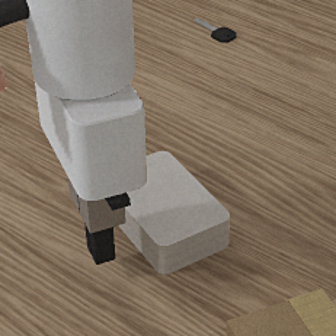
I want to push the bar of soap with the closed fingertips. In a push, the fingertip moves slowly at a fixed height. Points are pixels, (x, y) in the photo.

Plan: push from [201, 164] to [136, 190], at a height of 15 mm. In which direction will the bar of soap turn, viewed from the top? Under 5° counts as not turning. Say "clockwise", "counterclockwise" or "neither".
counterclockwise
